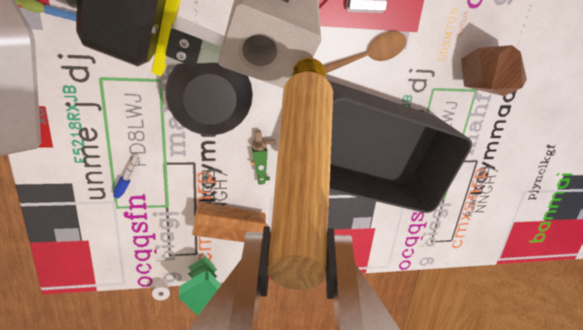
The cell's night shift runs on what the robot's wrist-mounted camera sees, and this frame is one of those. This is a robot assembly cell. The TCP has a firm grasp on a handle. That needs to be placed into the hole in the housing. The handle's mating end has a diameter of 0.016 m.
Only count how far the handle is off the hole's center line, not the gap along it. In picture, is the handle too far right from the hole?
Yes
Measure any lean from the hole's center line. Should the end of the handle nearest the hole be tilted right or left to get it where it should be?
left
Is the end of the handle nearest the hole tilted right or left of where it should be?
right
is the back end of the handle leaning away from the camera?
no
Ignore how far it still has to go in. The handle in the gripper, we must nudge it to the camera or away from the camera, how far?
To the camera, 5 mm.
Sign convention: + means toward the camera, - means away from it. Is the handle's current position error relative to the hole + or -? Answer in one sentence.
The error is -.
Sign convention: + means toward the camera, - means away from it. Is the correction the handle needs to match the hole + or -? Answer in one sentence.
The correction is +.
